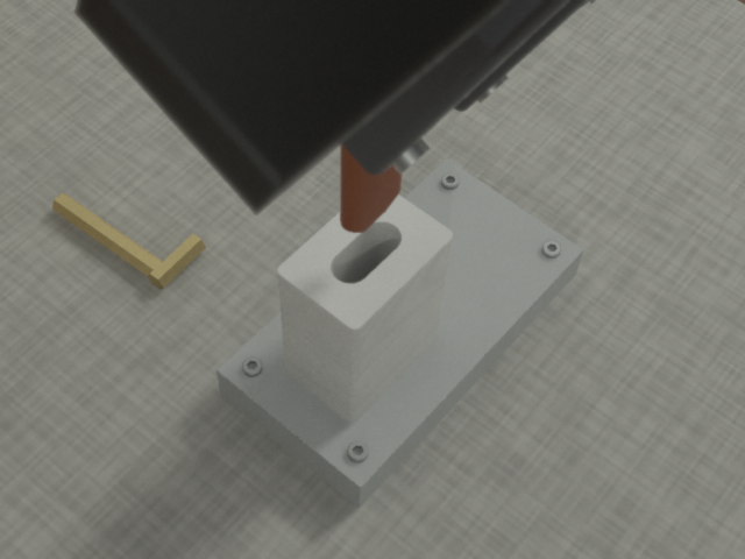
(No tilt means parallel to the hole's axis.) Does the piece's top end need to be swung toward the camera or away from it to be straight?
The top end needs to be swung away from the camera.
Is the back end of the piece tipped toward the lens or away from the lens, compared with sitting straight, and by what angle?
Toward the lens, 5°
